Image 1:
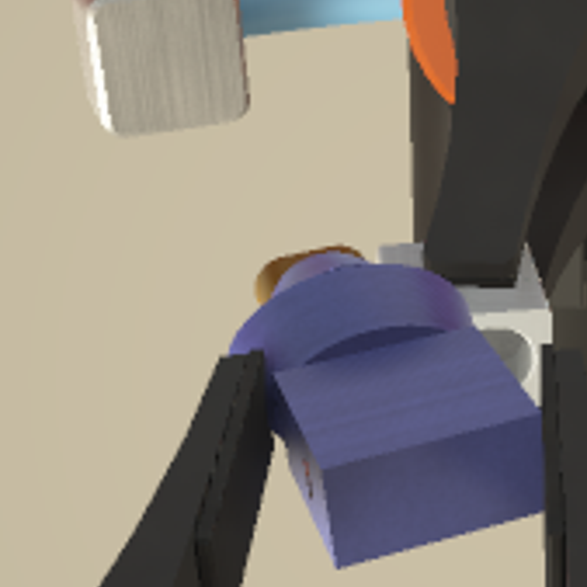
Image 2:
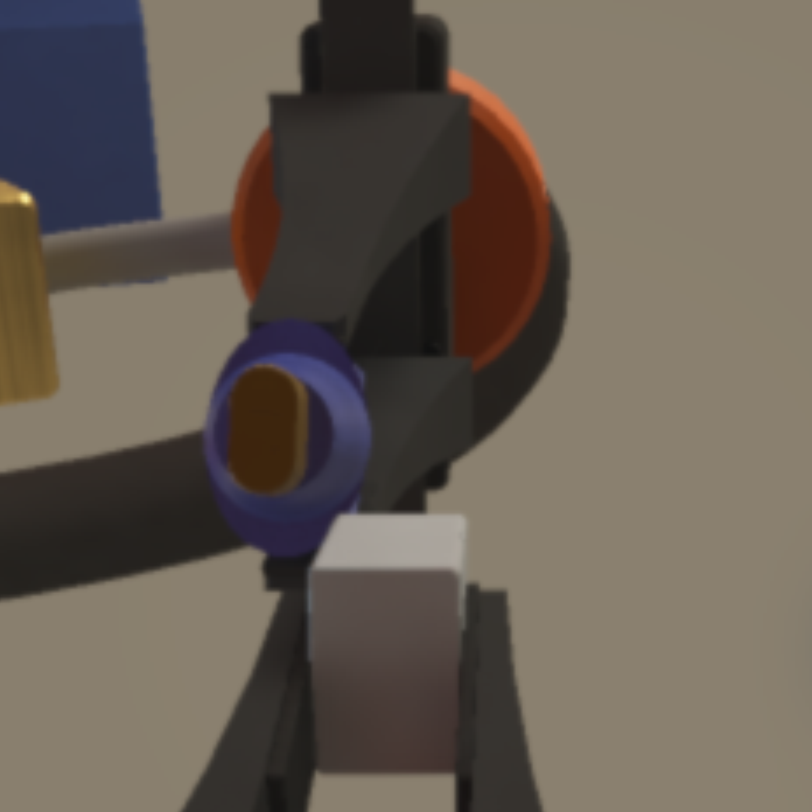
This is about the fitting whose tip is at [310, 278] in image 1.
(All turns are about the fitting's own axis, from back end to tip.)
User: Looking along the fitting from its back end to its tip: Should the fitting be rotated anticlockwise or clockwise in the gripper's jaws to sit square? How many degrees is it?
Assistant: Clockwise, 3.1 degrees

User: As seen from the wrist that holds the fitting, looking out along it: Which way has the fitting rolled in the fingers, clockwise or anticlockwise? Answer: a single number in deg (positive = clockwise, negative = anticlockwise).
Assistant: -3.1

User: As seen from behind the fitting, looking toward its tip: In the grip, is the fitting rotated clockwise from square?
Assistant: No
